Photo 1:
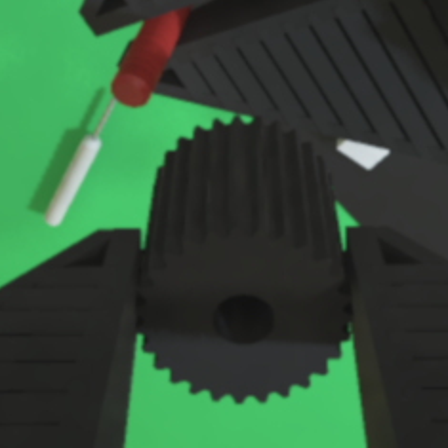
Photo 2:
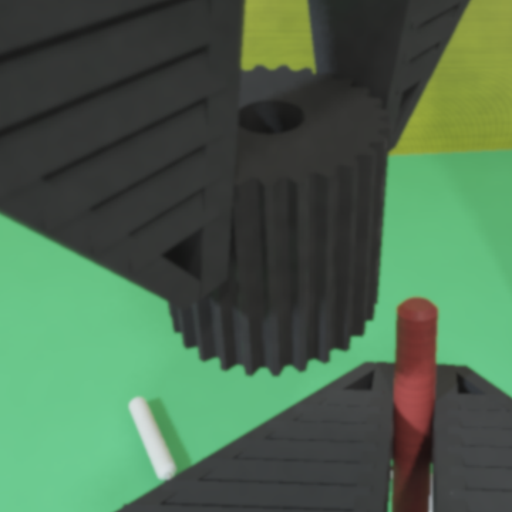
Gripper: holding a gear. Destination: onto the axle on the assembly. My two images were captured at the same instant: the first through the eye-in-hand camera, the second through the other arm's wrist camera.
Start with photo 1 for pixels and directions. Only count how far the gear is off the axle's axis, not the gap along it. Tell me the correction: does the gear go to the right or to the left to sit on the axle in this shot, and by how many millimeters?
To the left, 17.2 millimeters
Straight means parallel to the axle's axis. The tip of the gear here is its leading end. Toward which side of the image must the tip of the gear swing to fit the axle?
Right
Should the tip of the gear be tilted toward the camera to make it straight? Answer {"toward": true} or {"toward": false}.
{"toward": true}
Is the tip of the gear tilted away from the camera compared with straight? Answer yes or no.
yes
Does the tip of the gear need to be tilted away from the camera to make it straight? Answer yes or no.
no
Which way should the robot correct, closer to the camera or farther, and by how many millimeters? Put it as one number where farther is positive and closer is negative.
-3.2 mm
